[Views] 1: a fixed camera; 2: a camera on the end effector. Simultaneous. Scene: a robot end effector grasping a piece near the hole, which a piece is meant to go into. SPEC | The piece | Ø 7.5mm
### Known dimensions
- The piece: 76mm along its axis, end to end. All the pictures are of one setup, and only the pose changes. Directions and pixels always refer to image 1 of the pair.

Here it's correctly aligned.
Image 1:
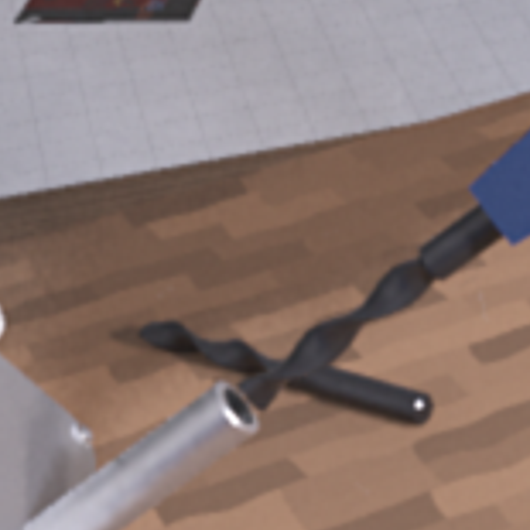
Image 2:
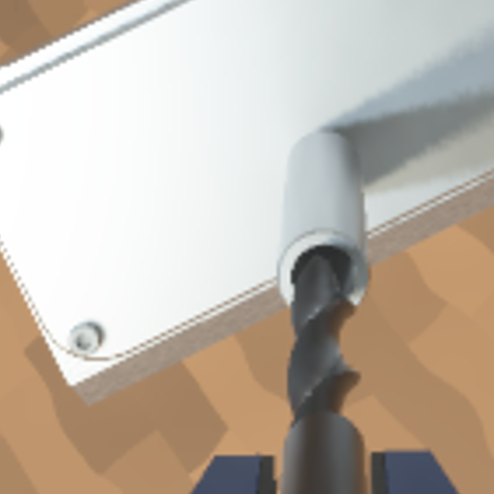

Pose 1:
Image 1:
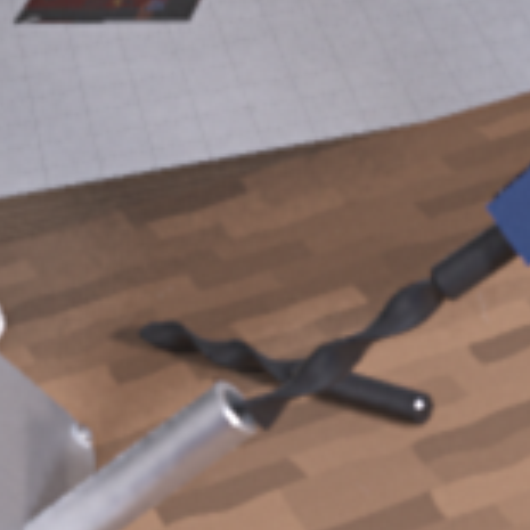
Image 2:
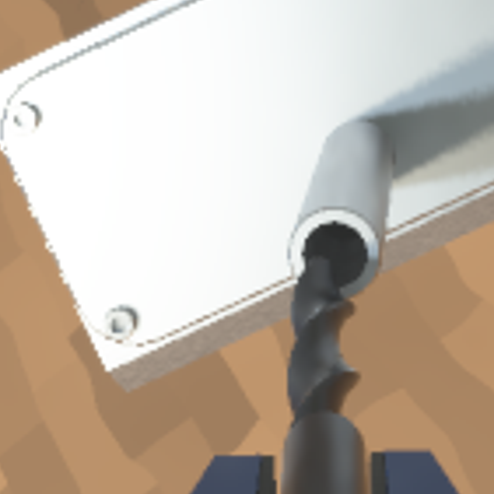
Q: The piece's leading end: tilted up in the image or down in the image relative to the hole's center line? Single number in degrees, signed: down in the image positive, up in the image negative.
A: -1.2
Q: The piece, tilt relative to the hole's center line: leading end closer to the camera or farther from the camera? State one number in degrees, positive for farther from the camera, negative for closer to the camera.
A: -4.8
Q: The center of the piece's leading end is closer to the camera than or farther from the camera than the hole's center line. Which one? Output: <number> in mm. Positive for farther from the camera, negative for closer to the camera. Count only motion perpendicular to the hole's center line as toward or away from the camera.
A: -1.1
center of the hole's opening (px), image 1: x=238, y=406
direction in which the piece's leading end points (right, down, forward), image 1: [-0.82, 0.55, 0.16]

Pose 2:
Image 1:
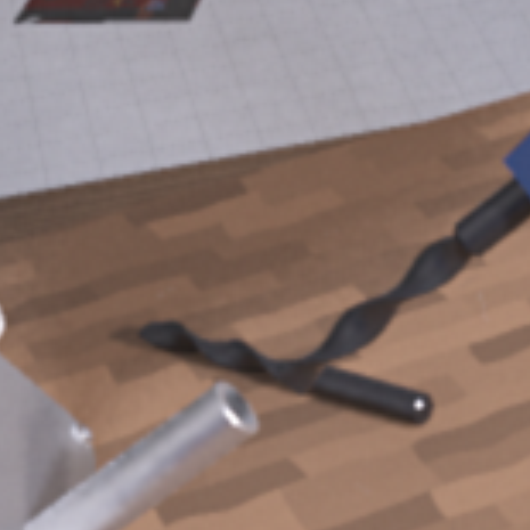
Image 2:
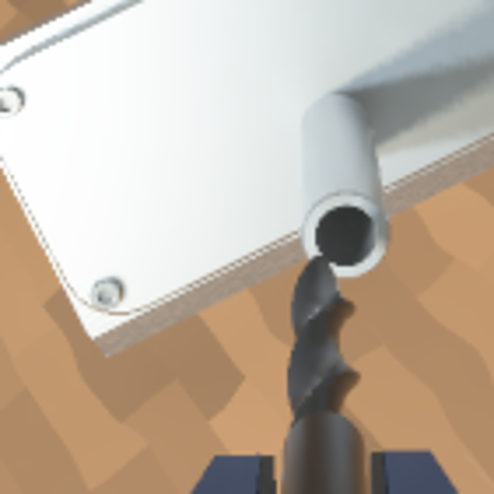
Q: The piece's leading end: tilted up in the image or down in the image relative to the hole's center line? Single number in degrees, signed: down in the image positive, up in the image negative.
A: +1.9
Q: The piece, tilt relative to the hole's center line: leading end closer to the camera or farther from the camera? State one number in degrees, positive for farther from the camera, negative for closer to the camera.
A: +1.1
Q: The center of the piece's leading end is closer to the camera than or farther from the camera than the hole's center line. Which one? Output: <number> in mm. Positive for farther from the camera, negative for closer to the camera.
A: -3.0
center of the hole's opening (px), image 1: x=238, y=406
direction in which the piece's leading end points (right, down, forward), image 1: [-0.77, 0.57, 0.27]

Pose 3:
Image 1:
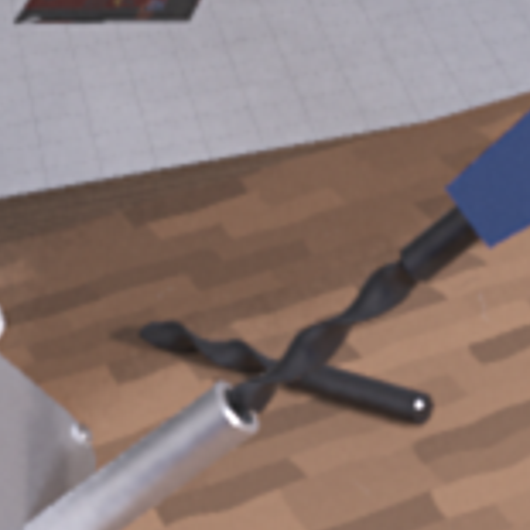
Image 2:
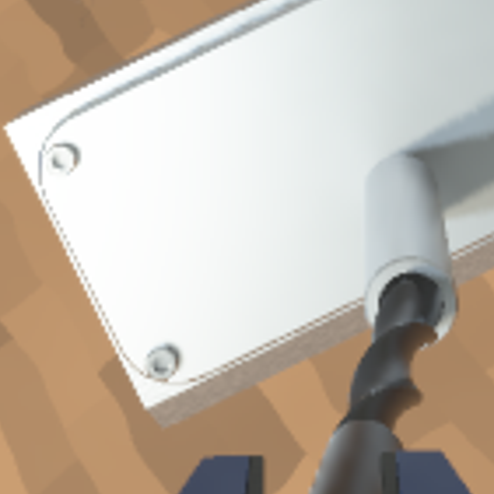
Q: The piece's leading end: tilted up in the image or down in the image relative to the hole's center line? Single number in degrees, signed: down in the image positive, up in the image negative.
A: +2.1
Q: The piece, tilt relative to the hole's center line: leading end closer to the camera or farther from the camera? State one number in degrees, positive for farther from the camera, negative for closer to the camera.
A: +7.6
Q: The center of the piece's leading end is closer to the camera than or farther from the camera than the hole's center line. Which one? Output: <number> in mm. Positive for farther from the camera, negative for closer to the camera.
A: 0.0
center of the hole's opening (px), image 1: x=238, y=406
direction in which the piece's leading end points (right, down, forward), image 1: [-0.75, 0.54, 0.38]

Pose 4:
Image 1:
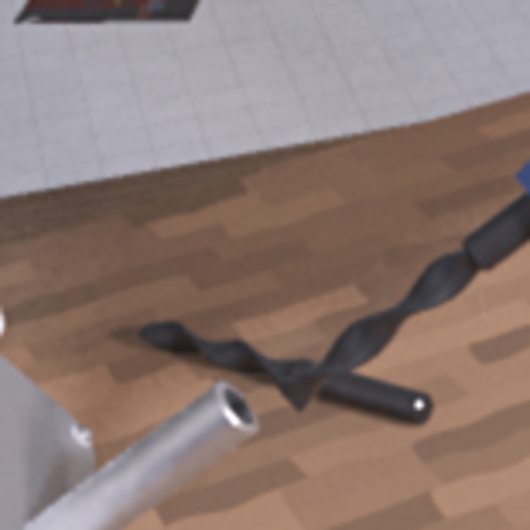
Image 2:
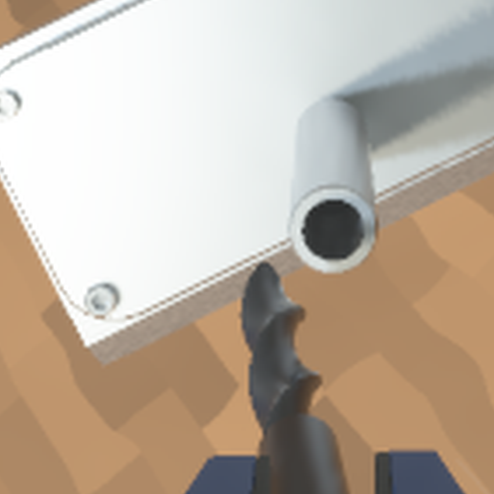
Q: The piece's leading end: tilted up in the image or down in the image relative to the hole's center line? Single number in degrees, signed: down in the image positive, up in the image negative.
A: +0.8
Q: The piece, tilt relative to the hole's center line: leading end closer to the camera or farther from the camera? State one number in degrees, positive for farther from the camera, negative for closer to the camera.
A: -5.5
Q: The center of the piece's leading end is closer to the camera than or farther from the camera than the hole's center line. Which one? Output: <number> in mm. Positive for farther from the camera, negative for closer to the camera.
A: -7.5
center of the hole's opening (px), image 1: x=238, y=406
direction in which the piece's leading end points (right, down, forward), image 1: [-0.80, 0.58, 0.16]

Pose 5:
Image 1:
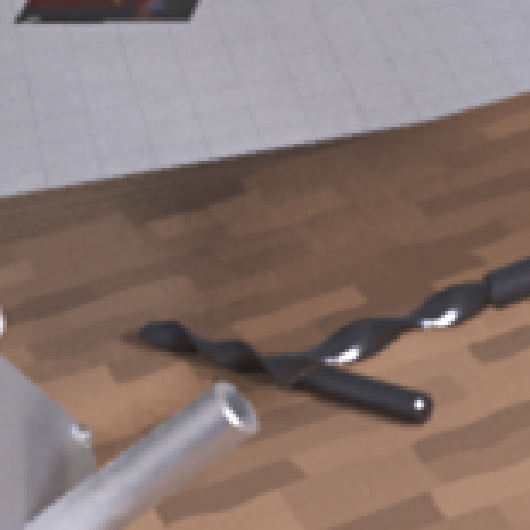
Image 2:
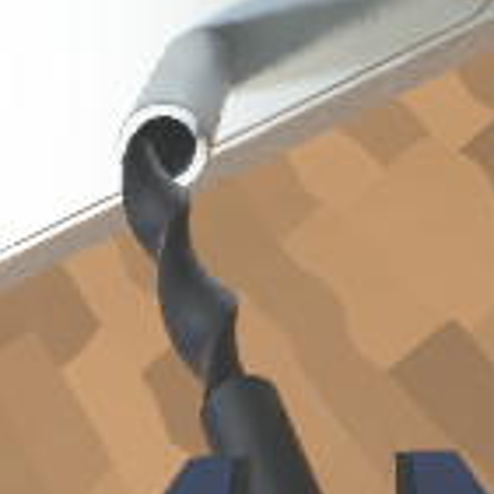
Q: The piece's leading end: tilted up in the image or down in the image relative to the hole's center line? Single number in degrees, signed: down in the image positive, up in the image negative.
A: -16.0
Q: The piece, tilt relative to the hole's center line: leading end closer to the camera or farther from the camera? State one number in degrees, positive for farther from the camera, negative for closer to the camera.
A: -19.8
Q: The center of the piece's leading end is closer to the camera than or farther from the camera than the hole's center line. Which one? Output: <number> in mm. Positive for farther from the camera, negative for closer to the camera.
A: -1.5
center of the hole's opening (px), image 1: x=238, y=406
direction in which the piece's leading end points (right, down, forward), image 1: [-0.93, 0.36, -0.12]
